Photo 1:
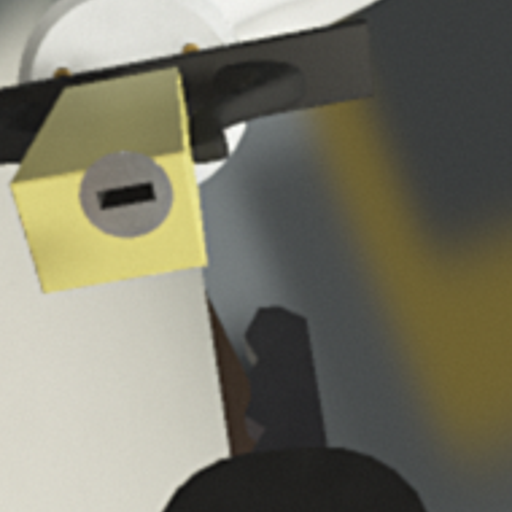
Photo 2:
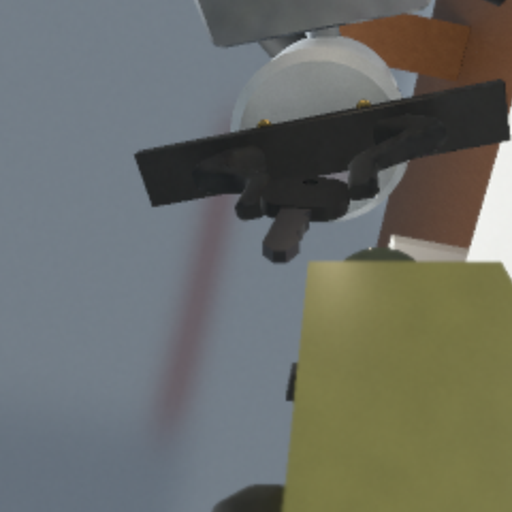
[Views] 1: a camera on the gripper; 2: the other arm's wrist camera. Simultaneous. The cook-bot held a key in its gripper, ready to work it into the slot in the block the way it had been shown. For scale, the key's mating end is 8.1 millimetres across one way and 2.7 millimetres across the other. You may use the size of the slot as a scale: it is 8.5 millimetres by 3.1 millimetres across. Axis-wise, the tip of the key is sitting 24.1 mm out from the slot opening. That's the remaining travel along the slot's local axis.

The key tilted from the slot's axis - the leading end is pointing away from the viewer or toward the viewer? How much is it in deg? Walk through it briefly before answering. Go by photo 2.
Leading end at [279, 257]
30 mm back along its center line: [305, 200]
If it were straight, that would be at [292, 194]
The difference has a component of 4.3 px away from the viewer
At about 3.74 px/mm, that's 4.3 / 3.74 = 1.1 mm
Its back end leans asin(1.1 / 30) = 2° that way, so its leading end points toward the viewer
Answer: Toward, 2°

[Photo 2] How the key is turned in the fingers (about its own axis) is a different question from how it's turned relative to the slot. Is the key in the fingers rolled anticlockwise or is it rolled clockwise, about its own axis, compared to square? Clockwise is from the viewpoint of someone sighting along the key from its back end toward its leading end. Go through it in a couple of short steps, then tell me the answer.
Across its leading end, its midline runs from [272, 256] to [285, 257]
Square in the fingers, that would run from [273, 258] to [285, 256]
So it's rolled about 13° anticlockwise
Answer: Anticlockwise

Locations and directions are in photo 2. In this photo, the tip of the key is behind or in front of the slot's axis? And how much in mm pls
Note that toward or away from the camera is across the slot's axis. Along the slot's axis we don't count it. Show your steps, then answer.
Photo 2: leading end at [279, 257], slot at [378, 291]
Photo 1: leading end at [270, 316], slot at [126, 195]
Let g be the gap along the axis, d the offset away from photo 2's camera, and s the offset to the right in photo 2
s ≈ -16.4 mm
In photo 2 it looks 8.5 mm out along the axis: 0.56 g - 0.81 d - 0.16 s = 8.5
In photo 1 it looks 11.8 mm out along the axis: 0.4 g + 0.84 d + 0.36 s = 11.8
Solving: g = 24.3 mm, d = 9.5 mm
Answer: Behind, 9.5 mm

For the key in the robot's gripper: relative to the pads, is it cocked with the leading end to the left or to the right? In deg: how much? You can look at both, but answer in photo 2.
Left, 4°

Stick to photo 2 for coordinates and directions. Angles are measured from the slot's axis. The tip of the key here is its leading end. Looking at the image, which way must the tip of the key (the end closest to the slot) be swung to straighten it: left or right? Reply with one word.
right

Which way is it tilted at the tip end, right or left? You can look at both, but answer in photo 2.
left
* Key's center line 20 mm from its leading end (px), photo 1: [282, 453]
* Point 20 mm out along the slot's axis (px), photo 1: [117, 262]
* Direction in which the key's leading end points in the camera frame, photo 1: [0.07, -0.42, 0.91]
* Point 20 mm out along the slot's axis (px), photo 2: [370, 227]
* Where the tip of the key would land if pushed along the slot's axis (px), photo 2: [261, 340]
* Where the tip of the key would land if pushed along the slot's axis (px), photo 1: [246, 225]

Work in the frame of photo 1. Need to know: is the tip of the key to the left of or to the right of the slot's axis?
Right

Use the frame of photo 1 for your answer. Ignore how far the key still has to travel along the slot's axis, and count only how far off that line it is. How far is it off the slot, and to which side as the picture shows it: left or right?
17.8 mm to the right

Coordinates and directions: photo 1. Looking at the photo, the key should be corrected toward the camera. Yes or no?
Yes

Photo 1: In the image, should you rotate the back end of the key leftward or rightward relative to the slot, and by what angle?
Rightward, 6°

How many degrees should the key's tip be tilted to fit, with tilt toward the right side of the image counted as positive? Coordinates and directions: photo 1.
-6°
